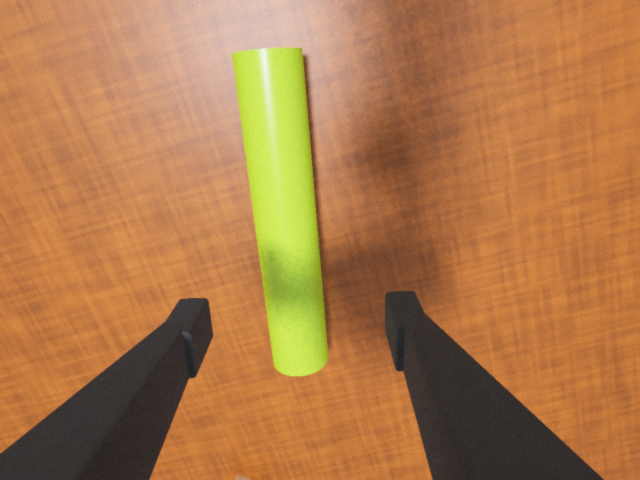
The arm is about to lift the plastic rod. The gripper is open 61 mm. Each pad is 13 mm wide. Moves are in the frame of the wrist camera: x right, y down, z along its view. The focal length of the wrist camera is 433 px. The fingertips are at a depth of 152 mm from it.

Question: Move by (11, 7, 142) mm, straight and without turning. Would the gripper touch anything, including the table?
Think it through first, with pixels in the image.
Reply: Path of the gripper's tip: (297, 315) to (324, 288)
Height above the table: 145 mm to 14 mm
After 120 mm, a finger hits the plastic rod at (271, 283).
Answer: Yes
